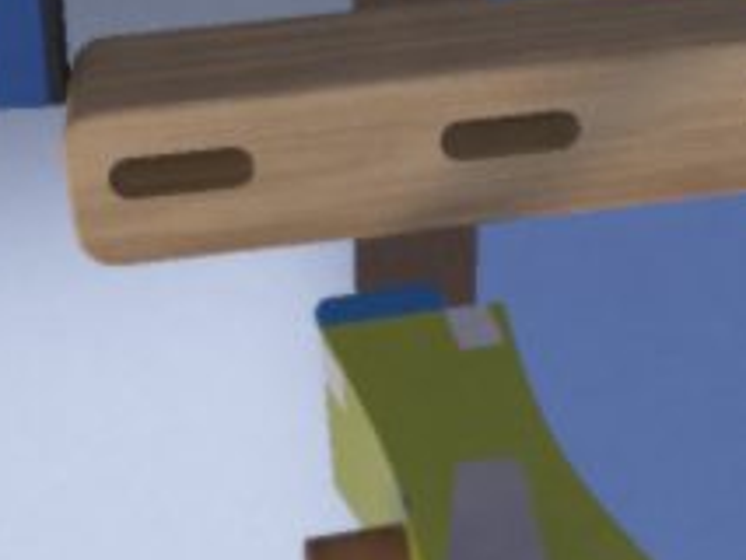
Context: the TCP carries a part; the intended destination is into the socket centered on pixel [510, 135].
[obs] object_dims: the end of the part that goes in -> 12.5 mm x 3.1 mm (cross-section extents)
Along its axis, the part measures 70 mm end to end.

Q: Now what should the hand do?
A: Tilt the part's rear end 6 deg left, pivoting on its leading end. Shift the part 16 mm right and 13 mm towards the camera. Then push it straight in.
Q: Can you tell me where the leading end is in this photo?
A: (376, 304)
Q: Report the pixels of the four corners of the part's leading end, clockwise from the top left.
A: (315, 298), (435, 281), (437, 309), (317, 326)
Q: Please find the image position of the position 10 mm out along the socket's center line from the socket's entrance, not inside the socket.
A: (523, 172)
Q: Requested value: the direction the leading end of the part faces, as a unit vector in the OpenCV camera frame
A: [-0.31, -0.38, 0.87]
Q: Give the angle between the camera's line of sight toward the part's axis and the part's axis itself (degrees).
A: 25
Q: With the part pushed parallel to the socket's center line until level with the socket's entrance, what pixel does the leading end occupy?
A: (375, 296)
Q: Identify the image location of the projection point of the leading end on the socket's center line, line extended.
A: (513, 142)
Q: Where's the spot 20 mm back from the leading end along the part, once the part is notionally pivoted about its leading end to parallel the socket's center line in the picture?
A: (391, 393)
